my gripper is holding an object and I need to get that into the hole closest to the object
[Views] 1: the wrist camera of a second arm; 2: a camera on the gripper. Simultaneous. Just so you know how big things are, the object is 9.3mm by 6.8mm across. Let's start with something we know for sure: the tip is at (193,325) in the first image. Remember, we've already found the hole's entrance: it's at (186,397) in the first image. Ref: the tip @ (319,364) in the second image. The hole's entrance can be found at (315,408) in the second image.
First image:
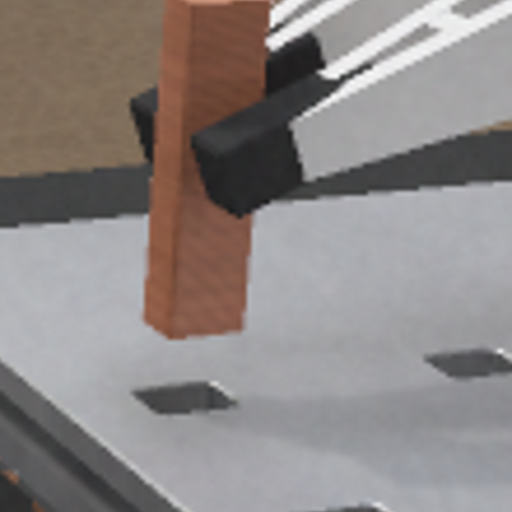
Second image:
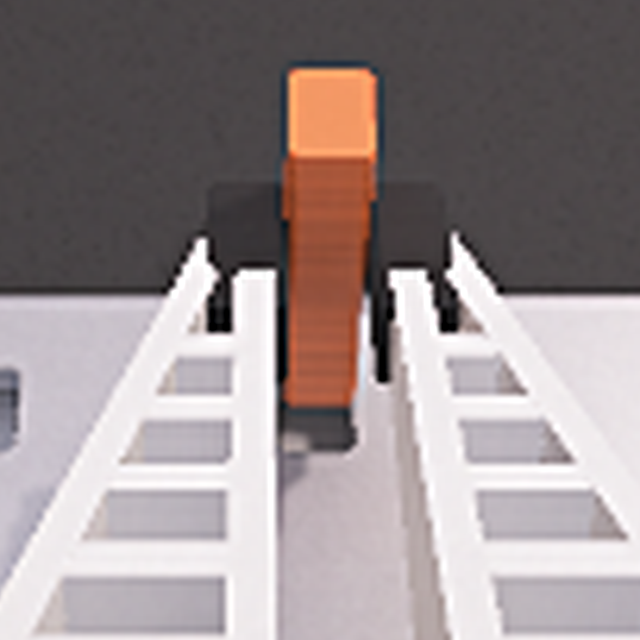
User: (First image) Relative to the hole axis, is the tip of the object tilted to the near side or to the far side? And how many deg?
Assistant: 0 degrees

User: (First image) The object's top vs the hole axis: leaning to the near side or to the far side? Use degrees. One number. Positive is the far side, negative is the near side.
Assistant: 0
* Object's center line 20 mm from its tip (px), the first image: (206,143)
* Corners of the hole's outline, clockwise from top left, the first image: (129,390), (211,380), (244,405), (161,415)
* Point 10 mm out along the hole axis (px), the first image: (193,309)
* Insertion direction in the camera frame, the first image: [-0.04, 0.94, 0.33]
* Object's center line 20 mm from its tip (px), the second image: (325,236)
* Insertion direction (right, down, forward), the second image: [0.00, 0.63, 0.78]
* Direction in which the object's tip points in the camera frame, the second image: [0.00, 0.63, 0.78]
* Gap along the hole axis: 0.0082 m
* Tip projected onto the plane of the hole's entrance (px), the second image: (317,410)
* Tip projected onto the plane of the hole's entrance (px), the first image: (187,397)

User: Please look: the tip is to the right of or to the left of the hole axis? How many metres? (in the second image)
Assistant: 0.0002 m right
